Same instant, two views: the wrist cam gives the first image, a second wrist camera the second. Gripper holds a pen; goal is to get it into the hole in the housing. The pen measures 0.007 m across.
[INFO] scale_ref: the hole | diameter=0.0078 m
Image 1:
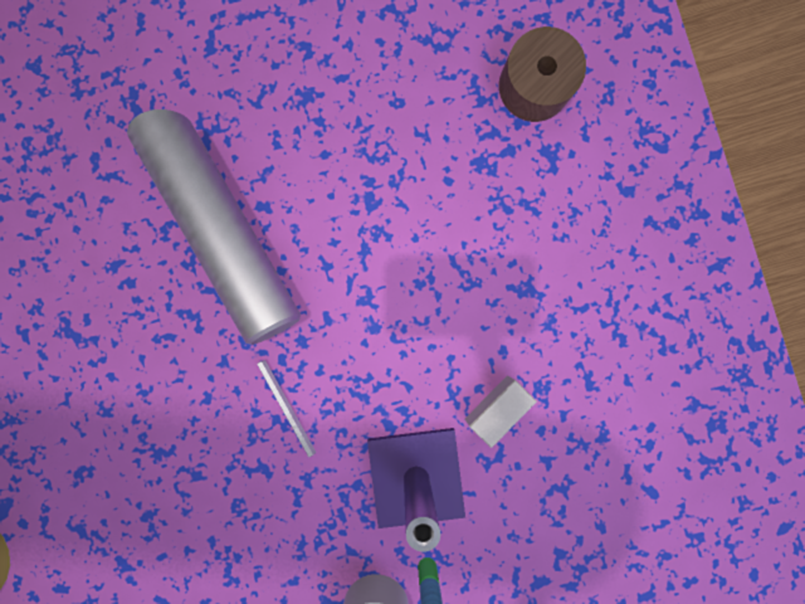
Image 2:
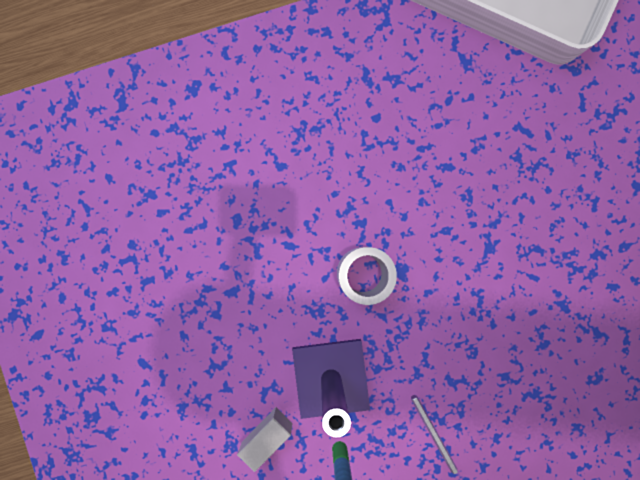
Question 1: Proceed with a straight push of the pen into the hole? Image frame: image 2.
Yes. It's lined up and straight, so push it straight in.

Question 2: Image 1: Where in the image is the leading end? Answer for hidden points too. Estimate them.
(426, 564)

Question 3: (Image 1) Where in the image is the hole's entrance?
(423, 534)

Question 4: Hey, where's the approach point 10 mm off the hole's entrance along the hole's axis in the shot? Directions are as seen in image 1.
(425, 552)

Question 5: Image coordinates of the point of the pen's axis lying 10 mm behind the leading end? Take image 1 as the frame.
(429, 588)

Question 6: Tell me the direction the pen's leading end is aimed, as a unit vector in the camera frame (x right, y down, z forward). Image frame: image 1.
[0.00, 0.00, 1.00]

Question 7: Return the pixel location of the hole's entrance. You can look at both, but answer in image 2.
(336, 422)

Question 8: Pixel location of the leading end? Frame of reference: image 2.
(339, 447)

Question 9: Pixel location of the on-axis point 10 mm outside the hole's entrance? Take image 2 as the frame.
(338, 437)

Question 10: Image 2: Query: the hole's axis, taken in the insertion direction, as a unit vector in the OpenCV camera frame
[0.00, 0.00, 1.00]

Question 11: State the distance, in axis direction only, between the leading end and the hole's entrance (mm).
16

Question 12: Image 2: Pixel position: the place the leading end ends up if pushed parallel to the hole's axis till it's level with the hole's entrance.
(336, 423)

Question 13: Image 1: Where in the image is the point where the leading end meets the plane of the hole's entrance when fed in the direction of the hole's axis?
(423, 534)

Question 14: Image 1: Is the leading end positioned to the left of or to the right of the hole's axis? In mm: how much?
0 mm
